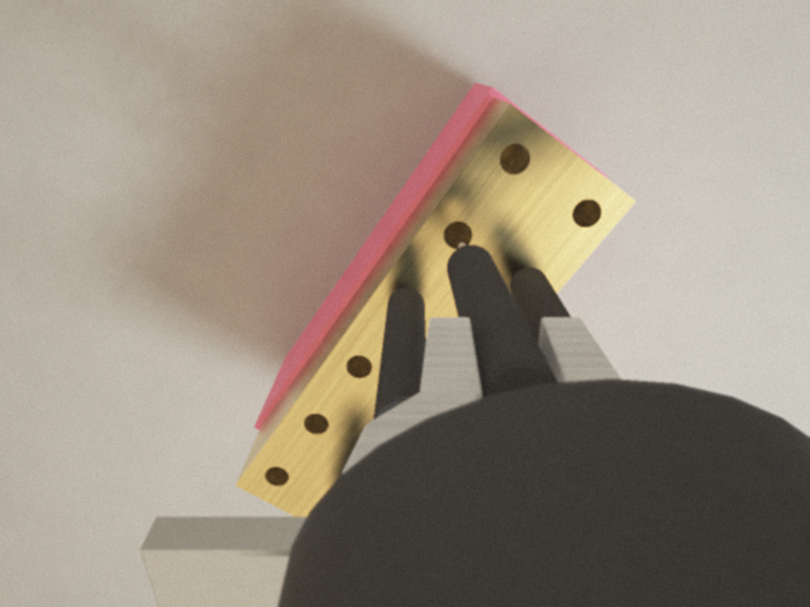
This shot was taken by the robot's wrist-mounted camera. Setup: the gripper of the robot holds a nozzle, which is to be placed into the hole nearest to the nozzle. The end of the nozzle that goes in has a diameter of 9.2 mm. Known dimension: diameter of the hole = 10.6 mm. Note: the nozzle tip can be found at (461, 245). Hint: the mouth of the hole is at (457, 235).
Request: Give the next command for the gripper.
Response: It's lined up and straight, so guide it straight in.
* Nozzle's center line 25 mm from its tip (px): (469, 266)
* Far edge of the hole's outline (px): (461, 248)
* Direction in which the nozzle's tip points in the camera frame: [-0.03, -0.36, 0.93]
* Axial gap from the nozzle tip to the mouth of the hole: 12.4 mm
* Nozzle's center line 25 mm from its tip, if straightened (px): (467, 268)
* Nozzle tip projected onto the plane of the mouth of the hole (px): (459, 235)
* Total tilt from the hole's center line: 2°
